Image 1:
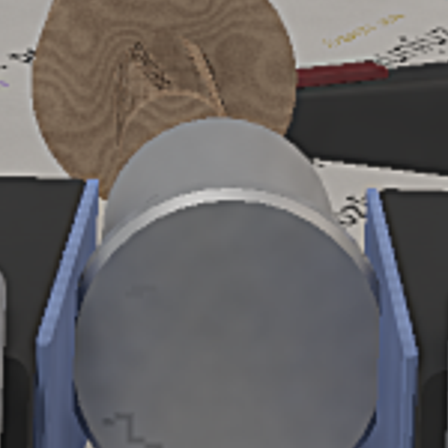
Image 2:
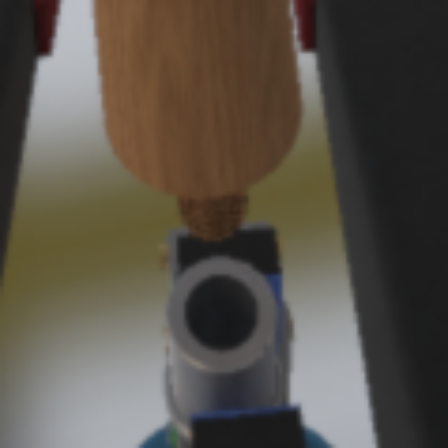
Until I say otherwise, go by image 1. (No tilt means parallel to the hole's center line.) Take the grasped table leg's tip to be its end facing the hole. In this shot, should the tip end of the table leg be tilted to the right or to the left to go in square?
It should be tilted to the left.

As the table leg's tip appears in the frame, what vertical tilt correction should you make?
Tip tilted up

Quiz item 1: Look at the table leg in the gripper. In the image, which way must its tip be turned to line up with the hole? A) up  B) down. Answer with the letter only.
A

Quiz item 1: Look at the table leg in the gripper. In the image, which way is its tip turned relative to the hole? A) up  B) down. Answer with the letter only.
B

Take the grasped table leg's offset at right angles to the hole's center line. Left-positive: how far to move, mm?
-3.0 mm

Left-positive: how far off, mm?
3.0 mm
